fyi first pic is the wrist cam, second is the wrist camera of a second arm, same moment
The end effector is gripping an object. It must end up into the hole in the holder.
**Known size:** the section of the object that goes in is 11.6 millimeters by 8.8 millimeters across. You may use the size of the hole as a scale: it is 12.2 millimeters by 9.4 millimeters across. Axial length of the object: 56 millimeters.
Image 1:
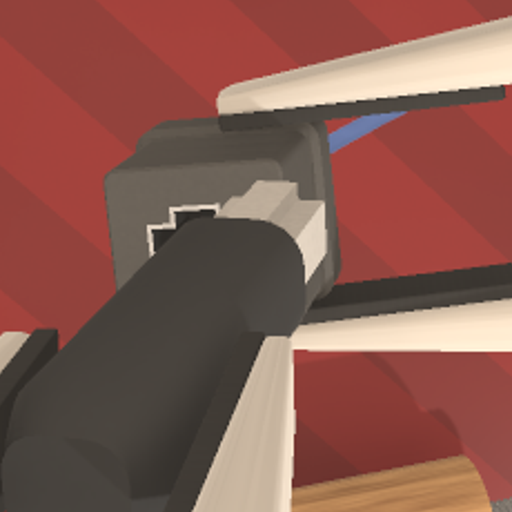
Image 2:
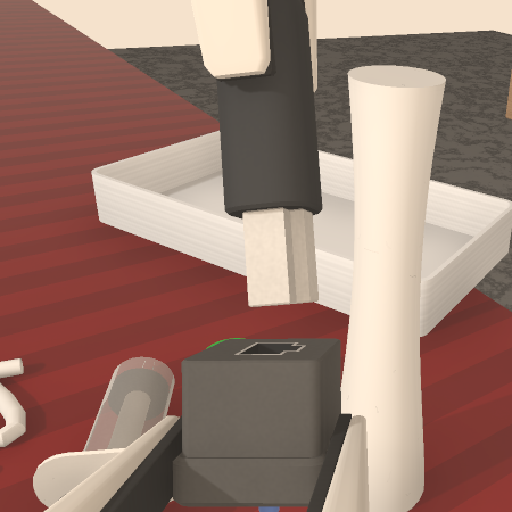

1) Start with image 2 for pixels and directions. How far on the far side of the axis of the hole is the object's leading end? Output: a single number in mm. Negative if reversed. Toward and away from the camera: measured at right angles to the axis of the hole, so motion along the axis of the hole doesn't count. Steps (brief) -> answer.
Image 2: tip at (281, 304), hole at (268, 348)
Image 1: tip at (279, 223), hole at (199, 253)
Let g be the gap along the axis, d the offset away from image 2's camera, and s the offset to the right in image 2
s ≈ 2.3 mm
In image 2 it looks 7.0 mm out along the axis: 0.99 g + 0.16 d = 7.0
In image 1 it looks -8.9 mm out along the axis: 0.42 g + 0.8 d - 0.42 s = -8.9
Solving: g = 9.5 mm, d = -14.9 mm
Answer: -14.9
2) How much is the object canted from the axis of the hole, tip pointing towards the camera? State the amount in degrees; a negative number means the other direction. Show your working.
If it were straight, the object would be seen about 84° from end-on
It's seen about 91° from end-on
Its rear end leans 91 - 84 = 7° farther from the camera, so its tip points closer to the camera
Answer: +7
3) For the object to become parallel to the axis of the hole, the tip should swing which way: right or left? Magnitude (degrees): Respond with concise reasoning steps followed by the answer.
Tip at (281, 304)
30 mm back along its center line: (269, 125)
If it were straight, that would be at (280, 120)
The difference has a component of 11.3 px left
At about 6.23 px/mm, that's 11.3 / 6.23 = 1.8 mm
Its rear end leans asin(1.8 / 30) = 3° that way, so its tip points right
Answer: Left, 3 degrees
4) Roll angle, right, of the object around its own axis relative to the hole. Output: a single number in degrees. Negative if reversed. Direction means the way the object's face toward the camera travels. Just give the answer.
-5
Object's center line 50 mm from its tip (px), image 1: (96, 455)
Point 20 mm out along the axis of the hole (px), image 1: (148, 309)
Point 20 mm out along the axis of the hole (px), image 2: (267, 240)
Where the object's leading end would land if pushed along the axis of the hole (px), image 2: (282, 362)
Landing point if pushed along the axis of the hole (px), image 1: (297, 201)
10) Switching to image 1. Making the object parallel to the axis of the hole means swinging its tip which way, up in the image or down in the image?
Down
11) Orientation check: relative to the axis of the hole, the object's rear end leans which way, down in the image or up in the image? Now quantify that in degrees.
Down, 5 degrees
